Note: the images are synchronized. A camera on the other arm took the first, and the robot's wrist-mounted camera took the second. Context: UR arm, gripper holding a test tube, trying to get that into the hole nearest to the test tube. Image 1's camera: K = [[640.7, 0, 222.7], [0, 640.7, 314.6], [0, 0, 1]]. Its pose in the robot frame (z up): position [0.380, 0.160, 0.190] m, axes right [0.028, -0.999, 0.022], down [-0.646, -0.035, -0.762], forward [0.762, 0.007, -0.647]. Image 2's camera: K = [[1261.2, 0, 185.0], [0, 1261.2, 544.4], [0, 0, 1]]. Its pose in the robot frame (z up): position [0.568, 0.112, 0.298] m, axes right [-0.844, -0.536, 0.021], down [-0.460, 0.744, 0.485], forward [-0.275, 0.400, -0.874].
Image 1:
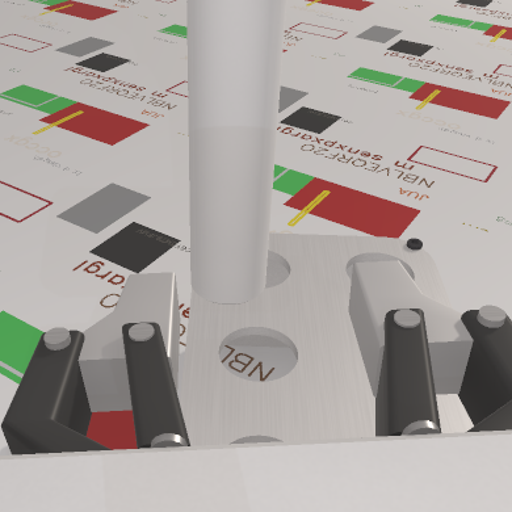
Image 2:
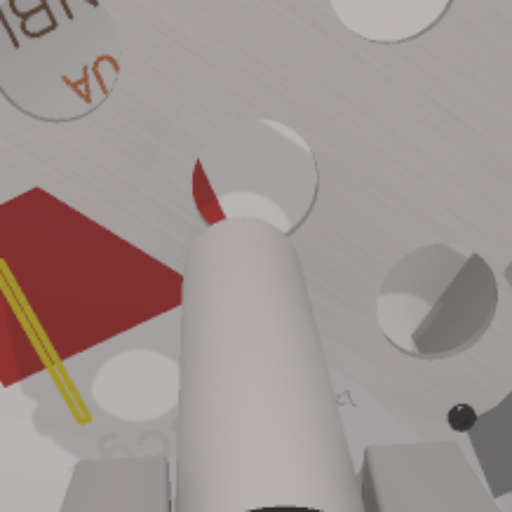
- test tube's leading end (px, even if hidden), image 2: (241, 274)
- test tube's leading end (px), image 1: (228, 284)
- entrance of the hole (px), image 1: (258, 352)
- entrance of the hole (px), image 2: (255, 184)
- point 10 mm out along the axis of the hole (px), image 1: (260, 328)
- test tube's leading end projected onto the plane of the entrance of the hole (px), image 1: (225, 355)
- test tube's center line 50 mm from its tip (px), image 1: (233, 106)
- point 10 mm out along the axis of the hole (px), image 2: (259, 197)
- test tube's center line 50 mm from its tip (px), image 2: (252, 374)
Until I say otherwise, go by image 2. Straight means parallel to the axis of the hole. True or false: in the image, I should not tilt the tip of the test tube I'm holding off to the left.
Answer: False
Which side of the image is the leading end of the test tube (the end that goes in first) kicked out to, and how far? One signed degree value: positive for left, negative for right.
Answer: -2°
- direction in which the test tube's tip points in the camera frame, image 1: [-0.02, 0.78, 0.62]
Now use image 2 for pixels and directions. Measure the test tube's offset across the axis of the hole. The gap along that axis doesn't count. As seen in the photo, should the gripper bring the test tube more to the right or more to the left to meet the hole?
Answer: It should bring it more to the right.
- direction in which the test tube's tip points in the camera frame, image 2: [0.01, -0.47, 0.88]
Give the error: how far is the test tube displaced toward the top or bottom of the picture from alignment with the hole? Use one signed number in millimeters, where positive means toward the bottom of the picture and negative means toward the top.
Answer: +9 mm
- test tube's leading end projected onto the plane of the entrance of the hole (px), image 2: (233, 232)
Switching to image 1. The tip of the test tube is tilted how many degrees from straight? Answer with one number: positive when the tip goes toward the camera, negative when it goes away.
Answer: +2°
